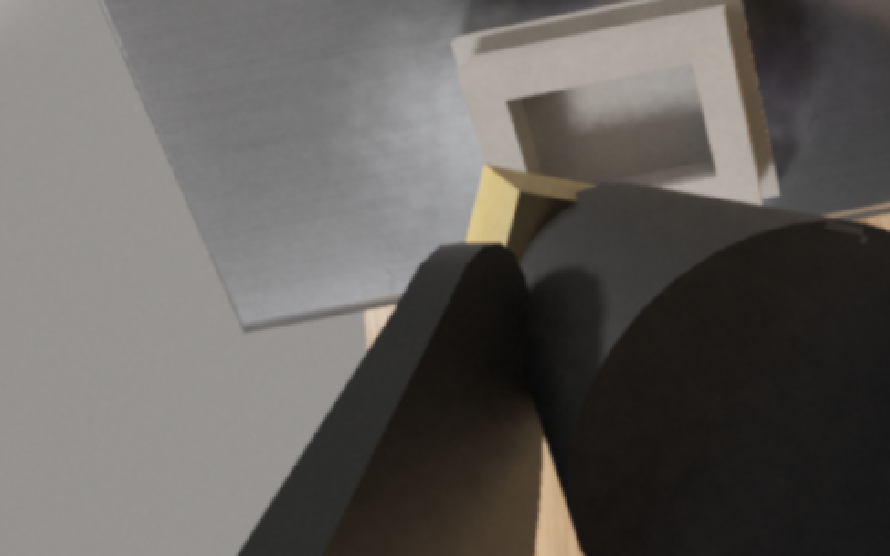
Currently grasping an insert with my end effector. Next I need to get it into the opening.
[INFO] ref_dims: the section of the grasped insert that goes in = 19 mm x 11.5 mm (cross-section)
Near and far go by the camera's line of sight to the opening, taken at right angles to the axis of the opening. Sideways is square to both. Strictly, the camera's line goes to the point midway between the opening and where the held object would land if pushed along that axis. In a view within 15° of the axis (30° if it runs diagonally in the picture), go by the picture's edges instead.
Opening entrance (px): (613, 139)
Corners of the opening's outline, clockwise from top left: (505, 100), (692, 63), (717, 177), (538, 211)
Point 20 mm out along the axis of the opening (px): (587, 207)
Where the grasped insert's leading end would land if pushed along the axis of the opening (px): (632, 126)
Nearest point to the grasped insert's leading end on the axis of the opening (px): (560, 276)
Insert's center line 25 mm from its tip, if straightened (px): (514, 478)

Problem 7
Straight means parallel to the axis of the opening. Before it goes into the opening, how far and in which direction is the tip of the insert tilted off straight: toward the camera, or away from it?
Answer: 16.8° away from the camera

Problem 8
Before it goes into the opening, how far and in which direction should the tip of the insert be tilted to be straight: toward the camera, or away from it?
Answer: 16.8° toward the camera

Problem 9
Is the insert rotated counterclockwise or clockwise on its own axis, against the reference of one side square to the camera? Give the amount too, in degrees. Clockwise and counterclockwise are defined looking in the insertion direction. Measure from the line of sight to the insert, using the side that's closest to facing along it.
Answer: Counterclockwise, 28.0°

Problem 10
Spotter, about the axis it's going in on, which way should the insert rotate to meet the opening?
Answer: Counterclockwise

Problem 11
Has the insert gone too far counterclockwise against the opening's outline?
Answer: No

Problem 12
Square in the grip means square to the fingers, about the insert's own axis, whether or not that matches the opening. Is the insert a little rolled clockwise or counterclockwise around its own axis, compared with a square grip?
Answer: Clockwise

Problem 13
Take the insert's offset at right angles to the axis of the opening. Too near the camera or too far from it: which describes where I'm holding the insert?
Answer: Too near the camera.

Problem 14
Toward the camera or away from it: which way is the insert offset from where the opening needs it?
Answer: Toward

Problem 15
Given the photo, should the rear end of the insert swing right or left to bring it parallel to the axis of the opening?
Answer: Left

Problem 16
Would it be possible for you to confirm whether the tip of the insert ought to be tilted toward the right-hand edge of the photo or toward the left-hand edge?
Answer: It ought to be tilted toward the right-hand edge.
